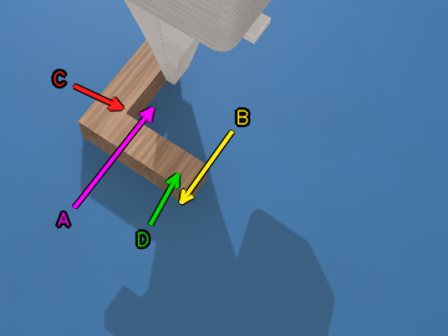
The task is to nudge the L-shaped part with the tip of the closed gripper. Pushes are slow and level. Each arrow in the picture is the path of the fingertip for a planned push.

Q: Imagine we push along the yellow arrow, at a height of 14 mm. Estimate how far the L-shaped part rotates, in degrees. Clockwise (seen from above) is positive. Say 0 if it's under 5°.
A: 28
